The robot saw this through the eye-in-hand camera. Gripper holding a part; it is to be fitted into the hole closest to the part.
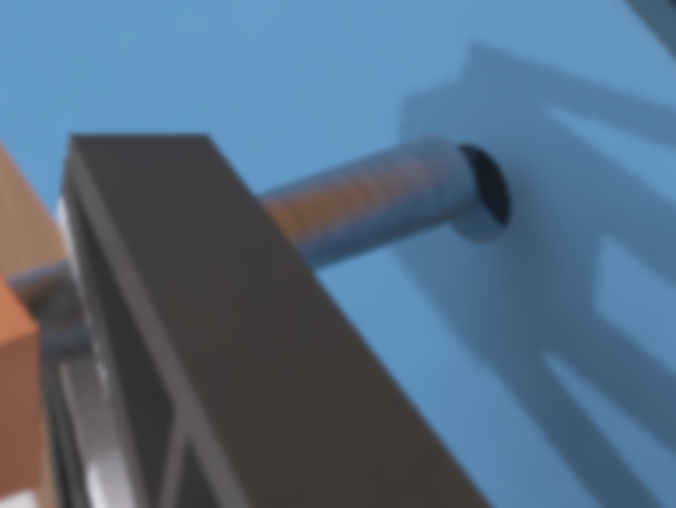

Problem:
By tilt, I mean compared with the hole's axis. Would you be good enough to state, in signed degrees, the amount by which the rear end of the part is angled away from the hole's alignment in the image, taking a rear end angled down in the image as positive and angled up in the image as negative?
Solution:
+2°

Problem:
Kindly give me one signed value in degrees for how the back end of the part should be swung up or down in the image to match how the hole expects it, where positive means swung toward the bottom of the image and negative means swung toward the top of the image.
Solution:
-2°

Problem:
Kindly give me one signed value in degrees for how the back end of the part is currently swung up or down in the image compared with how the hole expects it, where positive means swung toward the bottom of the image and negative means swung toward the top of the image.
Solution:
+2°

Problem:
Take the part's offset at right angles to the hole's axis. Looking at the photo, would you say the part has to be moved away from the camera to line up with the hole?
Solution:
Yes

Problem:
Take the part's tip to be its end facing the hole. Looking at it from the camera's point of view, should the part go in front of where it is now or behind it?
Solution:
behind

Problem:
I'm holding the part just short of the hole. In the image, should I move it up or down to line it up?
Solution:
down

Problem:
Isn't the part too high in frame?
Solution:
Yes

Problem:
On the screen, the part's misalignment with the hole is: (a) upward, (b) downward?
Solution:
(a) upward
